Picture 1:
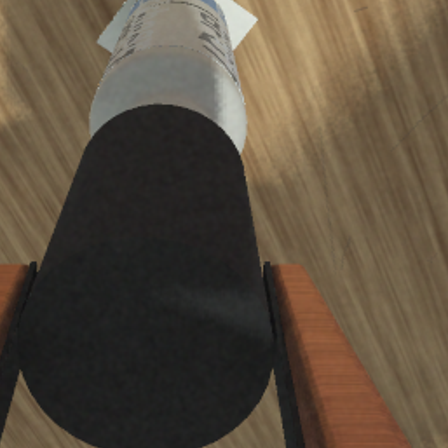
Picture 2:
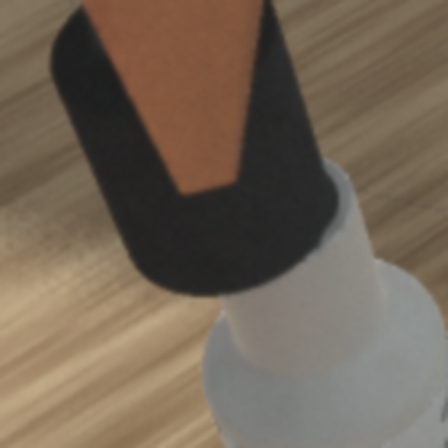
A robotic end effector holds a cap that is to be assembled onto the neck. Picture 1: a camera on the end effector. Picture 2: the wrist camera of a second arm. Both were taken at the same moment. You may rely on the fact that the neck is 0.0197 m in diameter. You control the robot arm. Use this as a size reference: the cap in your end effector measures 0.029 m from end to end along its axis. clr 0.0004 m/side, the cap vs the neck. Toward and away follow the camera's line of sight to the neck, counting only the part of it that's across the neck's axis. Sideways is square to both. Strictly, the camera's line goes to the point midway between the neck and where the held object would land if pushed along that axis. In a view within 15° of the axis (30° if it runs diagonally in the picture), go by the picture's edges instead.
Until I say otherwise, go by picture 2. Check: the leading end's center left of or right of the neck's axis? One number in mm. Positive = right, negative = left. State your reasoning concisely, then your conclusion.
Leading end at (230, 219), neck at (273, 208)
Gap along the axis ≈ 0.5 mm
Pushed straight on, it lands at (231, 221)
Its miss has a component of 44.5 px left
Scale that way ≈ 8.44 px/mm
Offset = 44.5 / 8.44 = 5.3 mm
Final answer: -5.3
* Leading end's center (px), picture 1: (161, 181)
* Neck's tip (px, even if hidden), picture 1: (160, 210)
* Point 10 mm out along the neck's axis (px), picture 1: (155, 256)
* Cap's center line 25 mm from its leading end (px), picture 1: (148, 316)
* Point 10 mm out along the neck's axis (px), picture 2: (253, 150)
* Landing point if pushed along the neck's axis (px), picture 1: (161, 179)
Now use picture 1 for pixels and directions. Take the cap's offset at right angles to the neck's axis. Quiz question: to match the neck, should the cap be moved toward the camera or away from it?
Away from it
